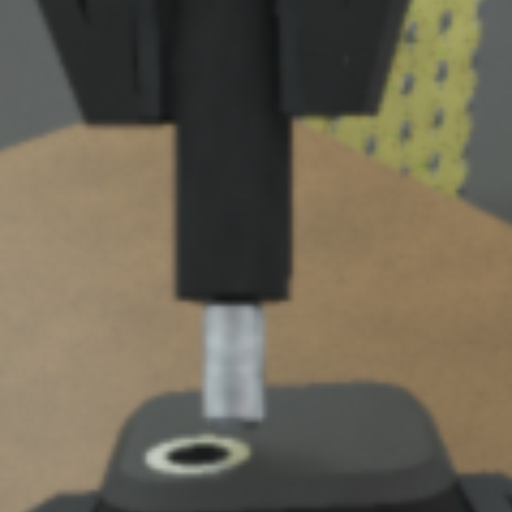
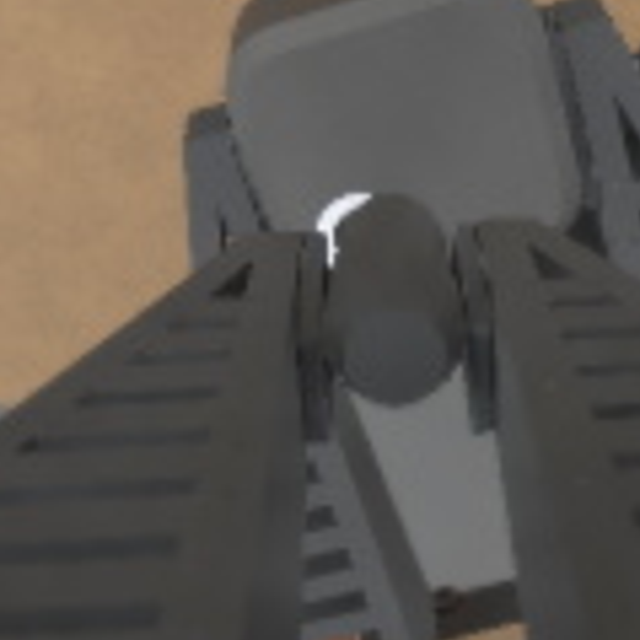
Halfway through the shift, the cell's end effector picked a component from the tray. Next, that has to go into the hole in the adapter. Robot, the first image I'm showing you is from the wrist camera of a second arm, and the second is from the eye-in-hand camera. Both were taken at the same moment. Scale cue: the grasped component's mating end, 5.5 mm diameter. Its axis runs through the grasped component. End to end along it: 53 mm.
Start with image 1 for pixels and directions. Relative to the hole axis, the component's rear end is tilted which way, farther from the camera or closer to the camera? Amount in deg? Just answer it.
17.1° farther
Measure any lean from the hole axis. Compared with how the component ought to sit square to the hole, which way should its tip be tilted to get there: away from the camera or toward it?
Away from the camera
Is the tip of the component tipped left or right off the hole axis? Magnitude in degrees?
4.2° left
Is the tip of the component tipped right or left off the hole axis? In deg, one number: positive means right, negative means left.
-4.2
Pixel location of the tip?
(232, 427)
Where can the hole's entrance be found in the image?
(197, 455)
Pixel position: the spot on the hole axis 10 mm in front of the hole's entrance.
(188, 342)
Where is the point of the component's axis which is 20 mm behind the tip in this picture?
(233, 189)
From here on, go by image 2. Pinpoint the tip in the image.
(390, 229)
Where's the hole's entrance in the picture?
(361, 235)
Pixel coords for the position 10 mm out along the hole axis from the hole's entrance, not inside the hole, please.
(363, 282)
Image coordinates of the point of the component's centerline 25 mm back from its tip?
(392, 276)
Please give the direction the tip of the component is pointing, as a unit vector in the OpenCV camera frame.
[0.00, -0.27, 0.96]
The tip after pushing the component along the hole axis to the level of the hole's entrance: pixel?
(389, 220)
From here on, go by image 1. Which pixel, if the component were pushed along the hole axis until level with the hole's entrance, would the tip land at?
(233, 450)
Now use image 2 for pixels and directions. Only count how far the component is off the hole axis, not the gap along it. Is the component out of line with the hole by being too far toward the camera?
Yes
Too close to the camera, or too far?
Too close.
